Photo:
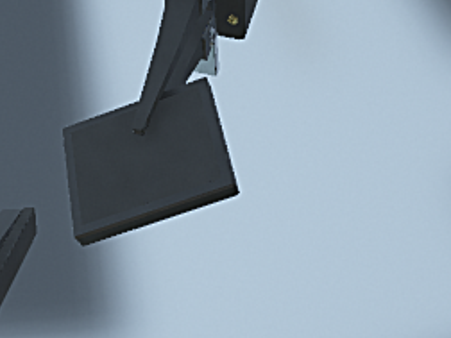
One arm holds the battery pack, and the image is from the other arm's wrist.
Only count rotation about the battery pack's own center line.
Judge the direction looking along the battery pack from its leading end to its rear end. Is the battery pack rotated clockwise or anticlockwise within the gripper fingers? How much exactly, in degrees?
12.8° anticlockwise
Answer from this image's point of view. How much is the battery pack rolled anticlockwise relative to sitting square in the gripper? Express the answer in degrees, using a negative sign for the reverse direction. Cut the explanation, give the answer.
+12.8
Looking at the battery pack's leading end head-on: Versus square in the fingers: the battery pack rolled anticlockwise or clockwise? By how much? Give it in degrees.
12.8° anticlockwise
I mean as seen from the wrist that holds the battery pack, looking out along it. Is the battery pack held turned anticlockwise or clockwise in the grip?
clockwise
